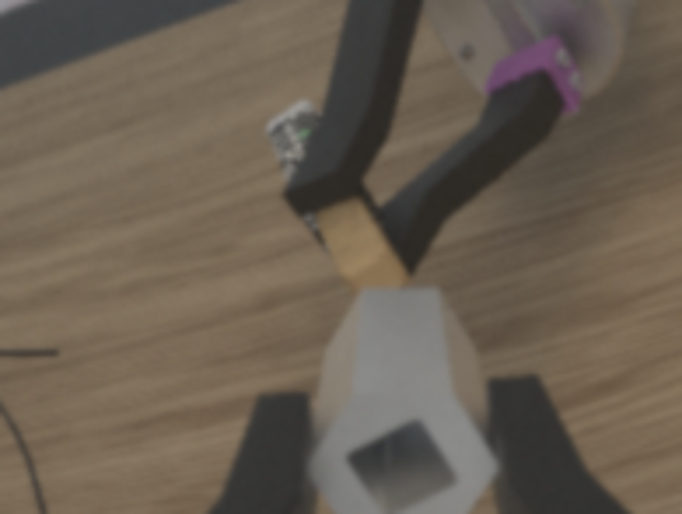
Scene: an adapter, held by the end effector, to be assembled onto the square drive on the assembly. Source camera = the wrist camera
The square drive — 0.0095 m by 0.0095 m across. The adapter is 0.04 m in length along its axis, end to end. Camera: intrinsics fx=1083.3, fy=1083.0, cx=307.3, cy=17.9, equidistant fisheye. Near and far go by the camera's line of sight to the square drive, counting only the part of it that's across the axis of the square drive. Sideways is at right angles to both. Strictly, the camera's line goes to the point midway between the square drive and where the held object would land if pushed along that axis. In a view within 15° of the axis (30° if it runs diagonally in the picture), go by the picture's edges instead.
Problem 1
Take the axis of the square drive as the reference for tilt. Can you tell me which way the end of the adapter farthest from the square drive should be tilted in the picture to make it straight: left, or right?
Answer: Right
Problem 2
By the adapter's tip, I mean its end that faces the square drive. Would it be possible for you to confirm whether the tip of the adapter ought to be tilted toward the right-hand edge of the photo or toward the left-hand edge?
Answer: It ought to be tilted toward the left-hand edge.
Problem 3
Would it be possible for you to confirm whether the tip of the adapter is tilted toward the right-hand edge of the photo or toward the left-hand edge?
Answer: It is tilted toward the right-hand edge.
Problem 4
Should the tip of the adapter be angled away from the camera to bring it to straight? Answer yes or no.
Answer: no
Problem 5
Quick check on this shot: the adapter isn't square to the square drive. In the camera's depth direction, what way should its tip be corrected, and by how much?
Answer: Toward the camera, 9°
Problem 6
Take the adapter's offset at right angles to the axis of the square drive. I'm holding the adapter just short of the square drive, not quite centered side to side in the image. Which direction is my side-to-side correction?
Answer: Rightward.
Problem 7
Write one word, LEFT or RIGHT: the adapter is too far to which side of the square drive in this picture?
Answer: LEFT
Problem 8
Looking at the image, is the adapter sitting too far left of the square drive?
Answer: Yes
